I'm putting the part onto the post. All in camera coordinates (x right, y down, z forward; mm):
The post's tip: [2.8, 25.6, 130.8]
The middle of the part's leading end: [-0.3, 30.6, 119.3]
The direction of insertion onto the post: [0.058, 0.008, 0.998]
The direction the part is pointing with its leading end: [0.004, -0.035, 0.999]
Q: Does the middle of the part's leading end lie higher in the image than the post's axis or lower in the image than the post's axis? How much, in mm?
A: lower, 5.1 mm
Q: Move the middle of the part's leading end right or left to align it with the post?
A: right
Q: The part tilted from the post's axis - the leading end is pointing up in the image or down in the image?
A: up
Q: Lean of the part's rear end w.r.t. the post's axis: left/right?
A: right
